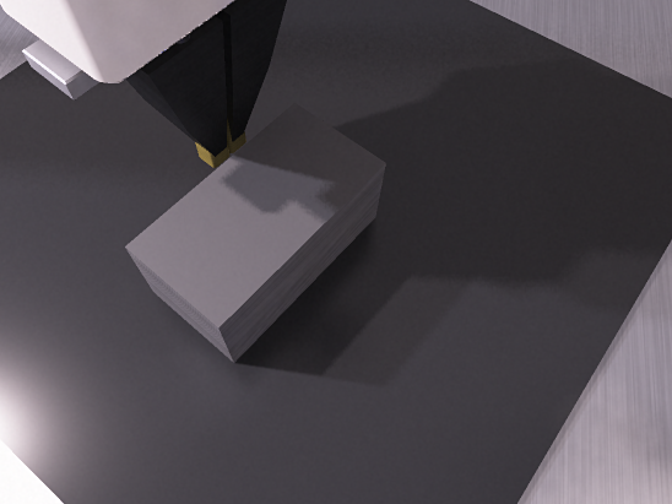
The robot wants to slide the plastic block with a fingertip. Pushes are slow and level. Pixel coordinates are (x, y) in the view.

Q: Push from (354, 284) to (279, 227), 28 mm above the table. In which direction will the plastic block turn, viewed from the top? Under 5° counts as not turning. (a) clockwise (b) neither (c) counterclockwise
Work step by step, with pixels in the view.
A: In the view, it goes mostly left.
The center of mass is at (265, 230). Projected to the push's height, it's at (262, 213).
The push's line passes through the center of mass.
Pushing left, through the center of mass, slides it with almost no turn.
Answer: b
